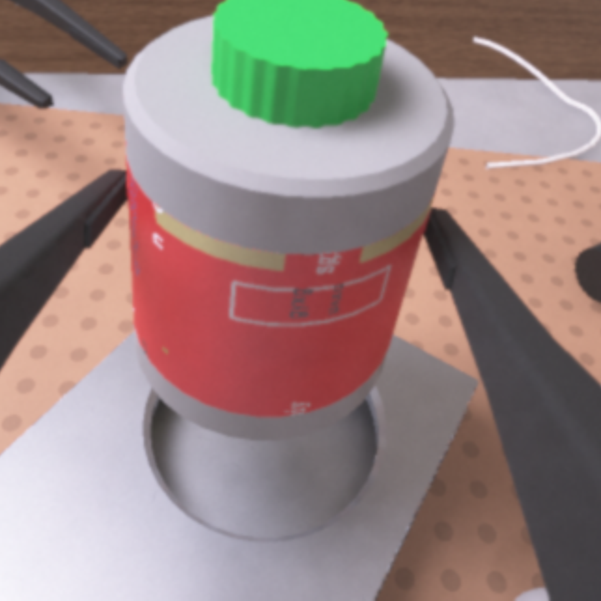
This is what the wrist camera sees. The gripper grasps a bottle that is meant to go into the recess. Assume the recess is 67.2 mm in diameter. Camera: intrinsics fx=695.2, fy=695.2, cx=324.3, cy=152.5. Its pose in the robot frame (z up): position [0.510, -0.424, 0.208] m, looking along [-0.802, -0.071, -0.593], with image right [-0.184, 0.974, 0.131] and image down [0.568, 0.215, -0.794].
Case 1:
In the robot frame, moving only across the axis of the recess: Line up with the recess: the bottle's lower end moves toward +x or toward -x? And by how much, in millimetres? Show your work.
Move to the right ≈ 4.4 mm, along [-0.14, 0.99, 0.00]
Move further from the camera ≈ 2.5 mm, along [-0.99, -0.14, 0.00]
x: 4.4 × -0.14 + 2.5 × -0.99 = -3.1 mm
Final answer: -x, 3.1 mm

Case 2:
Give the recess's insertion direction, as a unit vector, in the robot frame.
[0.00, 0.00, -1.00]

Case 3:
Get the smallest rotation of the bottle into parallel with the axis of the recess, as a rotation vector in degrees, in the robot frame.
[0, 0, 0]

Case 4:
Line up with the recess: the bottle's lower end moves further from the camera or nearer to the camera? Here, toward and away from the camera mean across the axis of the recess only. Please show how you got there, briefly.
Leading end at (262, 329), recess at (267, 415)
Gap along the axis ≈ 41.7 mm
Pushed straight in, it lands at (251, 421)
Its miss has a component of 7.6 px nearer to the camera
Scale that way ≈ 3.1 px/mm
Offset = 7.6 / 3.1 = 2.5 mm
Final answer: further

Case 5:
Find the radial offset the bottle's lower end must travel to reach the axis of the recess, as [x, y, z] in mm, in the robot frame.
[-3.1, 4.0, 0.0]

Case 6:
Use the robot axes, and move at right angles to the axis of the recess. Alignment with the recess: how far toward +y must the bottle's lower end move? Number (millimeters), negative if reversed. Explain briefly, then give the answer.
Move to the right ≈ 4.4 mm, along [-0.14, 0.99, 0.00]
Move further from the camera ≈ 2.5 mm, along [-0.99, -0.14, 0.00]
y: 4.4 × 0.99 + 2.5 × -0.14 = 4.0 mm
Final answer: +4.0

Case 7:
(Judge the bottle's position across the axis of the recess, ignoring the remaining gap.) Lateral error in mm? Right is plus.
-4.4 mm

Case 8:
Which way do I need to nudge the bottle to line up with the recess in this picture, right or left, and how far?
Right, 4.4 mm
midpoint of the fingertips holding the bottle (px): (279, 197)
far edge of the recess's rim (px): (278, 325)
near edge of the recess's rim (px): (252, 533)
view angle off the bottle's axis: 39 degrees
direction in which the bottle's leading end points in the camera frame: [-0.13, 0.79, 0.59]
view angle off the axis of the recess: 33 degrees
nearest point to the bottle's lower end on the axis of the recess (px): (280, 323)
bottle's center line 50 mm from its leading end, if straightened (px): (281, 177)
